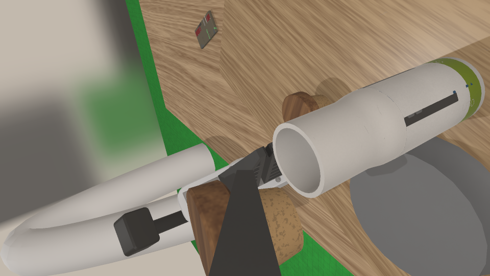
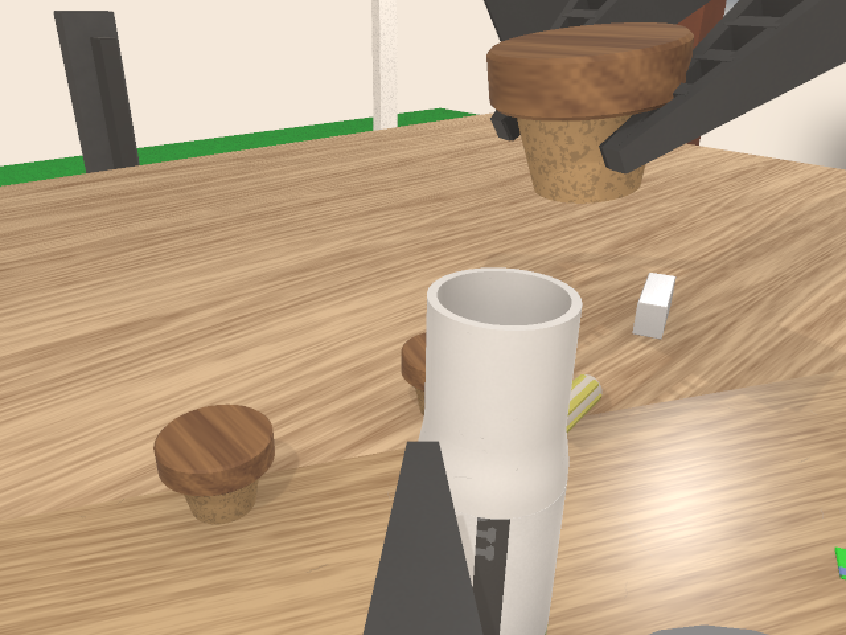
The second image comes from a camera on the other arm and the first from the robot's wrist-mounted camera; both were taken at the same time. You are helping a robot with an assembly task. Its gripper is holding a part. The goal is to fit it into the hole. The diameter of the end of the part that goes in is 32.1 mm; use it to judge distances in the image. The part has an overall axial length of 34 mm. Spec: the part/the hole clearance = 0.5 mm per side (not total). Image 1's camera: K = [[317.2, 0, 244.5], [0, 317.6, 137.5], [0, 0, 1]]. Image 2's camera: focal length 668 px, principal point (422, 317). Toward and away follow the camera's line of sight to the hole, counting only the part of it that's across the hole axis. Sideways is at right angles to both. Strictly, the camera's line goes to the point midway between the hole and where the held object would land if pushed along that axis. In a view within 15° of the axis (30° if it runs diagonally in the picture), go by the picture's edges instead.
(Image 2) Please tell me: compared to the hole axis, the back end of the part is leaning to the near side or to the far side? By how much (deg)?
5 degrees to the near side
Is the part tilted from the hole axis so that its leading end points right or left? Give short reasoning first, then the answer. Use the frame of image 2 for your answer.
Leading end at (586, 184)
30 mm back along its center line: (586, 57)
If it were straight, that would be at (602, 55)
The difference has a component of 16.0 px left
At about 4.5 px/mm, that's 16.0 / 4.5 = 3.6 mm
Its back end leans asin(3.6 / 30) = 7° that way, so its leading end points right
So: right
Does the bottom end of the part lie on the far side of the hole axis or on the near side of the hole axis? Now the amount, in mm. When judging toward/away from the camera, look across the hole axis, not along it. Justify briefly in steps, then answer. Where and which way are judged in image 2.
Image 2: leading end at (586, 184), hole at (503, 295)
Image 1: leading end at (285, 219), hole at (296, 160)
Let g be the gap along the axis, d the offset away from image 2's camera, and s the offset to the right in image 2
s ≈ 17.4 mm
In image 2 it looks 29.0 mm out along the axis: 0.92 g + 0.4 d - 0.02 s = 29.0
In image 1 it looks 13.5 mm out along the axis: 0.86 g - 0.51 d + 0.04 s = 13.5
Solving: g = 24.7 mm, d = 16.6 mm
So: 16.6 mm to the far side
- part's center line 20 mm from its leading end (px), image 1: (238, 236)
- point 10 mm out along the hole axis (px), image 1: (279, 168)
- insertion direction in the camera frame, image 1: [0.85, -0.34, 0.41]
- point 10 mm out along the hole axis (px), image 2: (506, 257)
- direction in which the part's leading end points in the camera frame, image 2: [0.12, 0.86, 0.49]
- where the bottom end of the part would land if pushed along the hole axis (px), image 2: (575, 277)
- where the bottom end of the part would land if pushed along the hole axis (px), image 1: (332, 193)
